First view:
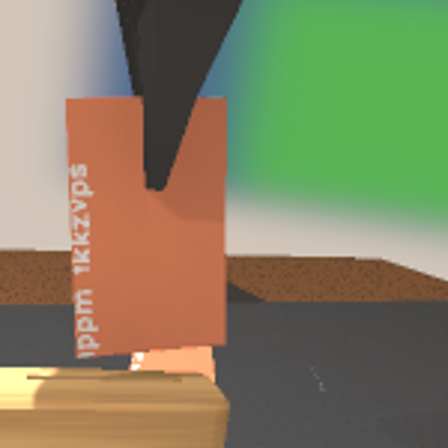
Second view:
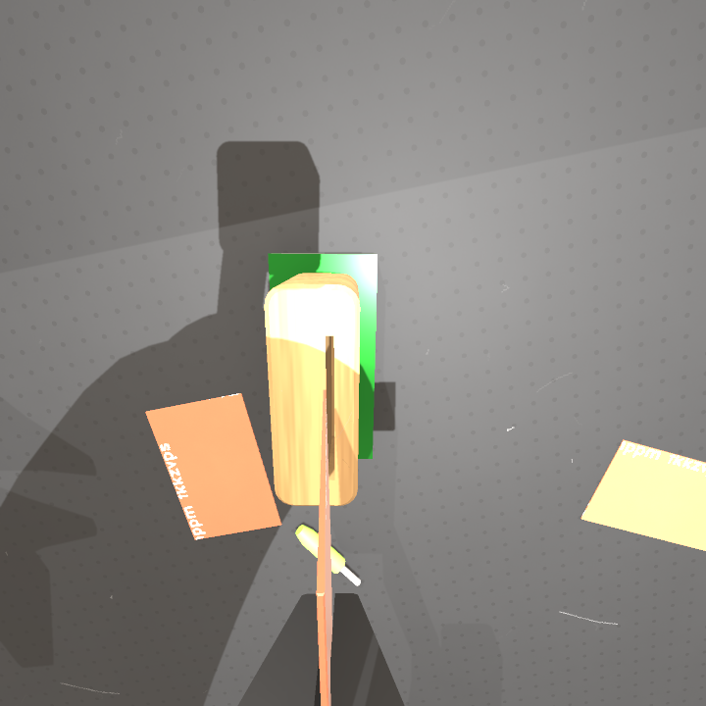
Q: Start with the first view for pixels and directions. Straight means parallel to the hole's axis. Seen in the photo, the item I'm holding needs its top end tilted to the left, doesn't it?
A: No

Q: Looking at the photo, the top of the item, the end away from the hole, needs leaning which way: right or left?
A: right

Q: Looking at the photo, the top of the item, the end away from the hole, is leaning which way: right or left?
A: left

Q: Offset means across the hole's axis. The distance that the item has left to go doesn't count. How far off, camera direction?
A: 3.0 mm too far from the camera.

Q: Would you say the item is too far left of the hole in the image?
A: No

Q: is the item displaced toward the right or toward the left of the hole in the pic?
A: toward the right

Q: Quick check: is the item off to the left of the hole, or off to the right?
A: It's off to the right.

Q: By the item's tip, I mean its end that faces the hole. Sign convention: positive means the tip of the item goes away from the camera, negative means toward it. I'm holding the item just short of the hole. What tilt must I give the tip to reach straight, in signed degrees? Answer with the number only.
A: 2

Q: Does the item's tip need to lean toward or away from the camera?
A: It needs to lean away from the camera.

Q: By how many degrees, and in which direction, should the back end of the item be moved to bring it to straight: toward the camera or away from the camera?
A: 2°, toward the camera
